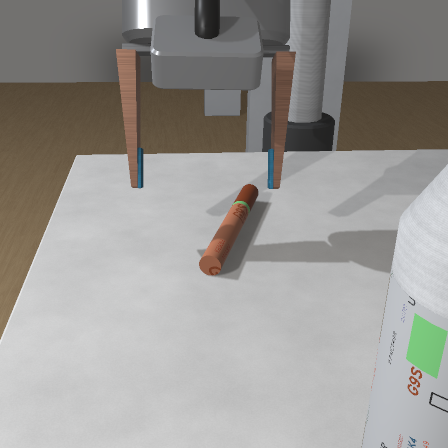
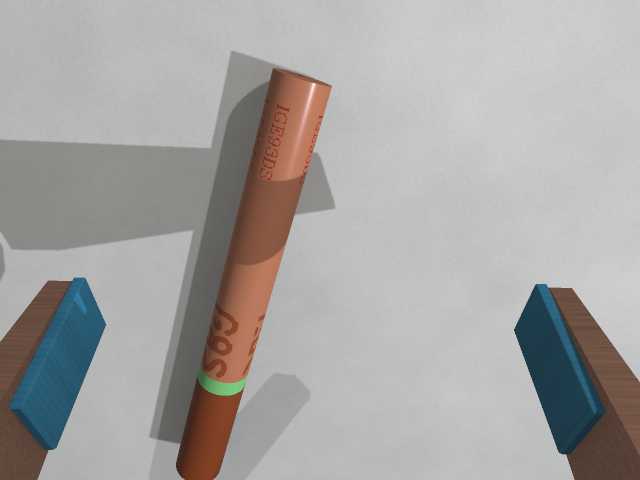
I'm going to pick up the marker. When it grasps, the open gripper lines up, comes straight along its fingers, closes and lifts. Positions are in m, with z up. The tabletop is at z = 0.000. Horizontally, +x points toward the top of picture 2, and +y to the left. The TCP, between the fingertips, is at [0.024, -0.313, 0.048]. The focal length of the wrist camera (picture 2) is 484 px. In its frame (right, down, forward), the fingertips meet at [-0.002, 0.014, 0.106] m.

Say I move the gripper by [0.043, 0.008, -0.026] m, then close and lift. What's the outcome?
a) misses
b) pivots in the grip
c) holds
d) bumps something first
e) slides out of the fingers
a

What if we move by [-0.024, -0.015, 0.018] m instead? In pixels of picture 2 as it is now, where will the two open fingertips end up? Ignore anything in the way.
[155, 452] and [614, 456]

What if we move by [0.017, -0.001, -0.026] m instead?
[130, 191] and [496, 197]

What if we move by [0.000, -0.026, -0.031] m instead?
[238, 245] and [573, 250]

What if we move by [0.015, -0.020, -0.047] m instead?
[222, 177] and [535, 182]

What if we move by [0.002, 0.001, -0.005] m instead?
[98, 282] and [509, 288]

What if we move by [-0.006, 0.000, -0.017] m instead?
[128, 289] and [493, 294]

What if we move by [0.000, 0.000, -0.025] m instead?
[136, 254] and [485, 259]
